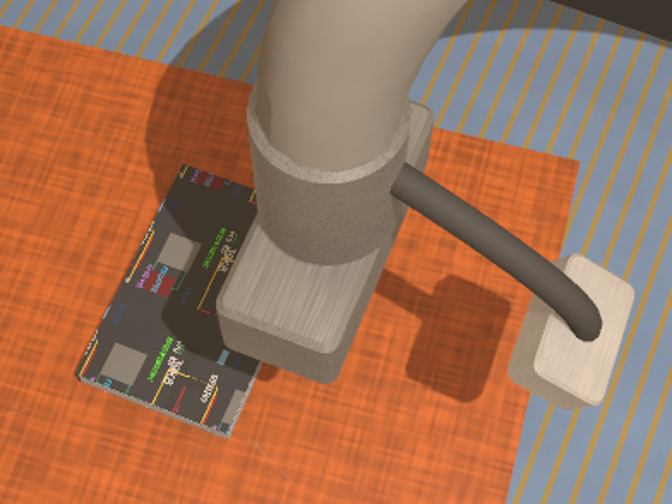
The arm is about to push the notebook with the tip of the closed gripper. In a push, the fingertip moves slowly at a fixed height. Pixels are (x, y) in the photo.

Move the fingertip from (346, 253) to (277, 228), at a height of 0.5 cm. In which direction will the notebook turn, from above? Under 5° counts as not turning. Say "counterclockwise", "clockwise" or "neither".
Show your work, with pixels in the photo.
In the photo, it goes mostly left.
The center of mass is at (204, 295).
The push's line passes above the center of mass.
Pushing left, above the center of mass, turns it counterclockwise.
Answer: counterclockwise
